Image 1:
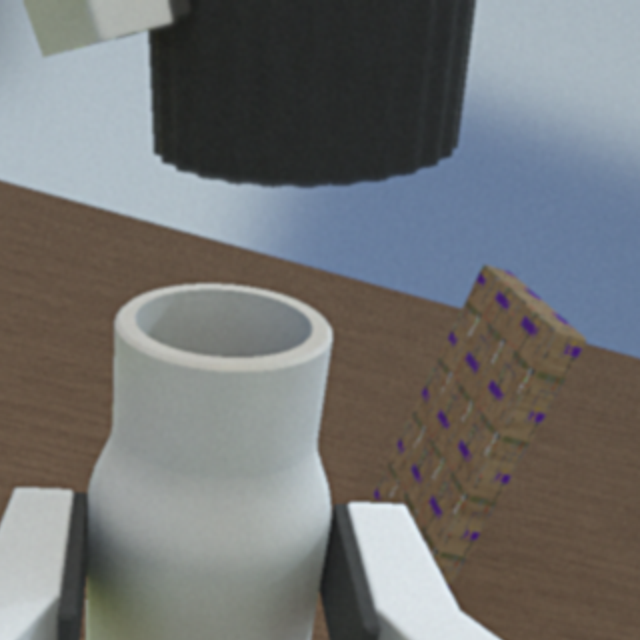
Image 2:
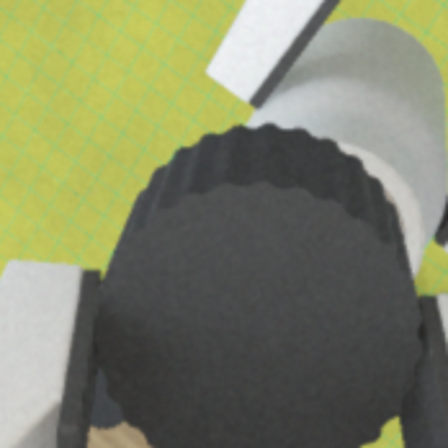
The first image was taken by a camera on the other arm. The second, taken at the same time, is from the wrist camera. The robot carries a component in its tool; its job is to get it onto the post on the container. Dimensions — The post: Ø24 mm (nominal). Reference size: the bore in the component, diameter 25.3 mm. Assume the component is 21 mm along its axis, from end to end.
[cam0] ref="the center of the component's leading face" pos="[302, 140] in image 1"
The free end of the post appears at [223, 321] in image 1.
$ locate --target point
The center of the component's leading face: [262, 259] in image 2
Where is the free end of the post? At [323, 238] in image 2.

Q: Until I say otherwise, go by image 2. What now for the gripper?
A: Swing the component's back end 5.5° left, pivoting on its leading end. Move the component 5.7 mm right and 2.5 mm farther from the camera. Then guide it straight on.
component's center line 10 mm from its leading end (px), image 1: [306, 32]
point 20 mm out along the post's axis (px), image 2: [307, 298]
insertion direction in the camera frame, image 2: [0.19, -0.31, 0.93]
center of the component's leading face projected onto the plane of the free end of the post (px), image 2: [283, 205]
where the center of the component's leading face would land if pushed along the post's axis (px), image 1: [280, 324]
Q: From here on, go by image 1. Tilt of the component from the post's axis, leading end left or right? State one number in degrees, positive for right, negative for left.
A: 4.6
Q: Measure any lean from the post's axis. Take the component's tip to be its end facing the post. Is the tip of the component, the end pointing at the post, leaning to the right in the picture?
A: Yes
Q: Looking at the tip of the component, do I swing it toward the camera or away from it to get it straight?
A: Toward
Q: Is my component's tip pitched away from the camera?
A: Yes.
